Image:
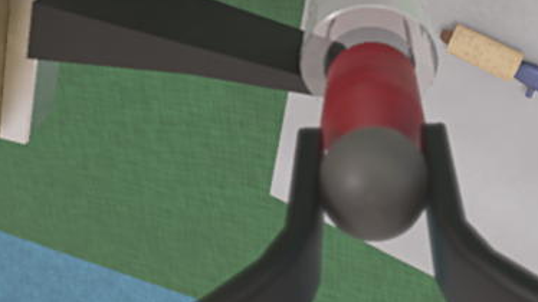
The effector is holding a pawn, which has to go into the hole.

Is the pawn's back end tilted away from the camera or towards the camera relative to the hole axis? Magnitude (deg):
towards, 9°

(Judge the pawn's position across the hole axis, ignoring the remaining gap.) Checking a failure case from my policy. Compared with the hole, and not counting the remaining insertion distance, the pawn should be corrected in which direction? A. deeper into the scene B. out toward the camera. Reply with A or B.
B

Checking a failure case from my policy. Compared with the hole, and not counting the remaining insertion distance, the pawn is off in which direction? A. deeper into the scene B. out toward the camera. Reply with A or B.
A

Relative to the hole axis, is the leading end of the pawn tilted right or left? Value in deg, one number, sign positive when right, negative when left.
+1

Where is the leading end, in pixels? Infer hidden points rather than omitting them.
(371, 82)

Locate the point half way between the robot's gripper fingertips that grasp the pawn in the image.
(372, 146)

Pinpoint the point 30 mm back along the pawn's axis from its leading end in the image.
(373, 187)

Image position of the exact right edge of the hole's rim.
(415, 64)

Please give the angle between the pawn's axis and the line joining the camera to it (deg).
25°

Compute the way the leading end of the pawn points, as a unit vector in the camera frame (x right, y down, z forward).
[0.01, -0.37, 0.93]

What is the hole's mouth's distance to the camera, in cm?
9.7 cm

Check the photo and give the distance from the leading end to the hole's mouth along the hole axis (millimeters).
1.3 mm

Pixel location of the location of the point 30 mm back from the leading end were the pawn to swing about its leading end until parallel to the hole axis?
(377, 217)

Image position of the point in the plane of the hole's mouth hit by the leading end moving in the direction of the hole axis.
(371, 78)

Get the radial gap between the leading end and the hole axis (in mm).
2.4 mm
